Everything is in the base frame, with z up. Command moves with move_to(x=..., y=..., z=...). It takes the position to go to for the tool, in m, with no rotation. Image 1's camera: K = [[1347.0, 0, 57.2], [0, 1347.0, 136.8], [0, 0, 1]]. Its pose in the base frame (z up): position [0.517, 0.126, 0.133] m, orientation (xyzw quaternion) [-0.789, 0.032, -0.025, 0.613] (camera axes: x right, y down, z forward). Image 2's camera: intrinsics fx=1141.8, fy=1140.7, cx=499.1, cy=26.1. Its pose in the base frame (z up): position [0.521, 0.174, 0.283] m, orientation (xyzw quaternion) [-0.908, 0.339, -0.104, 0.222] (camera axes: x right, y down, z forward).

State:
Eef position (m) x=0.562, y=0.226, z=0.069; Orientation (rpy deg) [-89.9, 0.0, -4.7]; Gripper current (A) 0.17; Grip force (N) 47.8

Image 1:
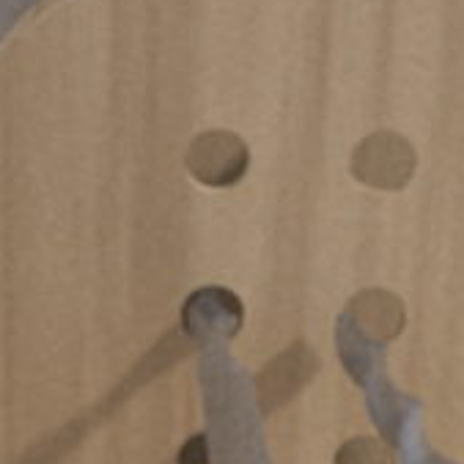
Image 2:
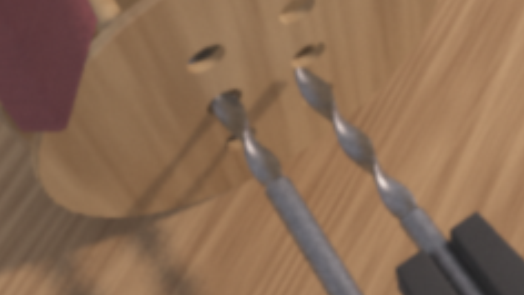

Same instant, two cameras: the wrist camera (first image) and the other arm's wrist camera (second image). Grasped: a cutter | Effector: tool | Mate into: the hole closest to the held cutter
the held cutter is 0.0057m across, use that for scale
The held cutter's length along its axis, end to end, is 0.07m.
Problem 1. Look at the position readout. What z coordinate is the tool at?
0.069 m

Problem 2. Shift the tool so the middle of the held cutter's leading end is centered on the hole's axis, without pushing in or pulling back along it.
move_to(x=0.565, y=0.226, z=0.070)

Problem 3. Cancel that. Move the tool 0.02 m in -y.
move_to(x=0.562, y=0.206, z=0.069)
